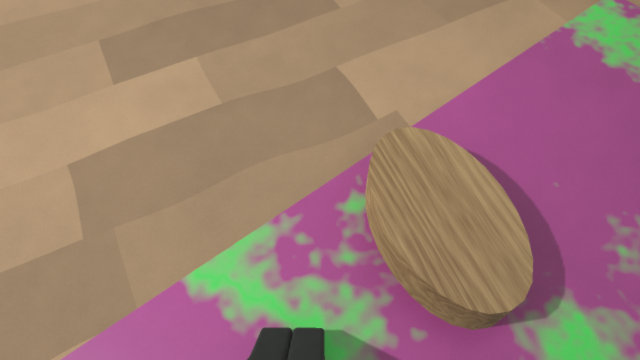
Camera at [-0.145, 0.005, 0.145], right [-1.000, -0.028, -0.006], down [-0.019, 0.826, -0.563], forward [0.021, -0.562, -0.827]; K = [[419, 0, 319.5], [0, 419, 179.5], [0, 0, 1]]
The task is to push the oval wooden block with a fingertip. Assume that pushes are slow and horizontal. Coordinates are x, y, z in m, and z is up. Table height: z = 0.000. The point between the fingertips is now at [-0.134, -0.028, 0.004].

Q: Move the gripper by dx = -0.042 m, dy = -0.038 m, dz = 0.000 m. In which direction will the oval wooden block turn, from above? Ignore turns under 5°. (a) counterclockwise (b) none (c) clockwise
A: b
